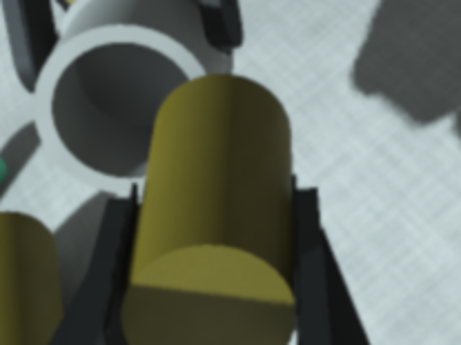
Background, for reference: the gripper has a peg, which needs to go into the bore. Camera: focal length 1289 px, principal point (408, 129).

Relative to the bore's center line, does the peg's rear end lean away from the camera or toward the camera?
Away
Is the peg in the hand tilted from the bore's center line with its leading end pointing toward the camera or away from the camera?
Toward
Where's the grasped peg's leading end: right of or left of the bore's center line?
Right
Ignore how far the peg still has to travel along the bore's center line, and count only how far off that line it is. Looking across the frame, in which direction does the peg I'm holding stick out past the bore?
To the right.
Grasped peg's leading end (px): (223, 134)
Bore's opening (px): (125, 111)
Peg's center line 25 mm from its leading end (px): (217, 209)
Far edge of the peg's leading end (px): (207, 191)
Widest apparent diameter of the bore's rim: 148 px
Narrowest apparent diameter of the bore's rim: 135 px
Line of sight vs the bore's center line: 21 degrees
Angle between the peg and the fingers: 0 degrees
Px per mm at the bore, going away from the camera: 5.4
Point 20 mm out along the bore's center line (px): (109, 155)
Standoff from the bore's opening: 2.5 mm
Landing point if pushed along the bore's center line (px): (224, 129)
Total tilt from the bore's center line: 7 degrees
